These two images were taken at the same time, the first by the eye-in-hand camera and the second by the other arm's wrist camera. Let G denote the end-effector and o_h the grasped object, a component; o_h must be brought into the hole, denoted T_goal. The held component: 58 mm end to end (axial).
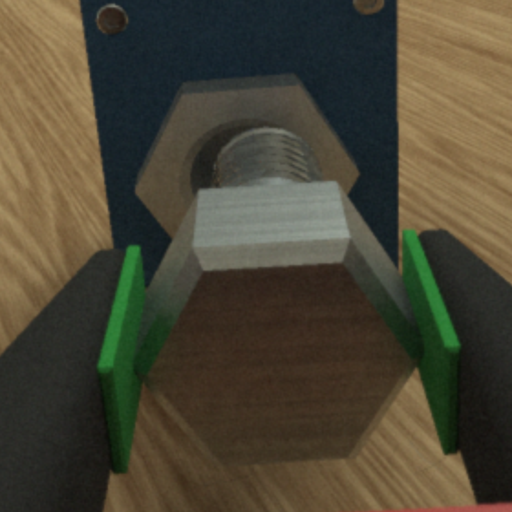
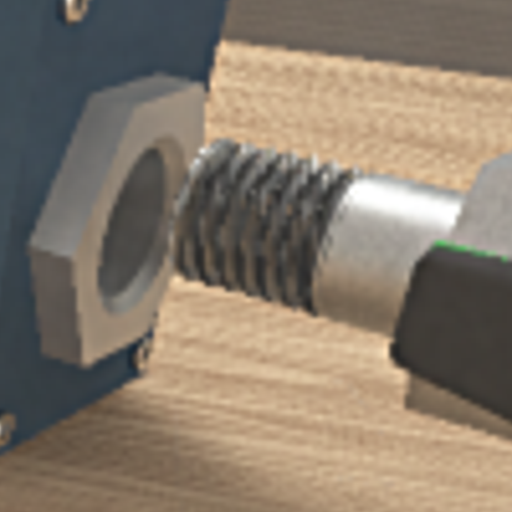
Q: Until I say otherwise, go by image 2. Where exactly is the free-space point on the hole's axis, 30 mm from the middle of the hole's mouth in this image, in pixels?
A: (337, 281)
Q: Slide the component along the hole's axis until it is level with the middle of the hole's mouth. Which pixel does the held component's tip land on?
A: (159, 197)
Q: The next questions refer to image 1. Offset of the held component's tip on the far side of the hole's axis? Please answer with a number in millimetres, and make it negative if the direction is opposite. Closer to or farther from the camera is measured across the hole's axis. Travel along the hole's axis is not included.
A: -3.5
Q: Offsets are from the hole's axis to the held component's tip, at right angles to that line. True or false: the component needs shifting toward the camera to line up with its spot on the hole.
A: False
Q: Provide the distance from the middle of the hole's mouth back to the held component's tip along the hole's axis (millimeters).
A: 6.8
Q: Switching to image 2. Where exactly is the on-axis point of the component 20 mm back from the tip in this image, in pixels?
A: (330, 241)
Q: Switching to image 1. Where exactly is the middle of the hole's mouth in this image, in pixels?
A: (247, 182)
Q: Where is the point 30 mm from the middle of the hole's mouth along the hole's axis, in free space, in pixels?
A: (257, 261)
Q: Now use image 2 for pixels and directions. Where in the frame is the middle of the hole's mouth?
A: (142, 228)
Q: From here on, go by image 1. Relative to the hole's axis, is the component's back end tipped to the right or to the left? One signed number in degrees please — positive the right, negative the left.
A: -3
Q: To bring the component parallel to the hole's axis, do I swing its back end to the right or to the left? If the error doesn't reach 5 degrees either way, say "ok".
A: ok
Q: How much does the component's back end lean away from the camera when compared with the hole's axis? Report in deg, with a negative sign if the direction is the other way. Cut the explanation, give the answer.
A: -1
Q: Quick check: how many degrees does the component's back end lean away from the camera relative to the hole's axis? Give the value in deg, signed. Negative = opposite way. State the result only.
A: -1
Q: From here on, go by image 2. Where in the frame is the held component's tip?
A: (201, 208)
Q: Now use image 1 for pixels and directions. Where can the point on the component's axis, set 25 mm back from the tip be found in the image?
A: (271, 241)
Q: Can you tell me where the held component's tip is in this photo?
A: (267, 177)
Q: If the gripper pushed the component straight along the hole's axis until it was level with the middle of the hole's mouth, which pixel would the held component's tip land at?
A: (264, 162)
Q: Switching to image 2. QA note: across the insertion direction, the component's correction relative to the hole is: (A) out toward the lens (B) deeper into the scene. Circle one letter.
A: A
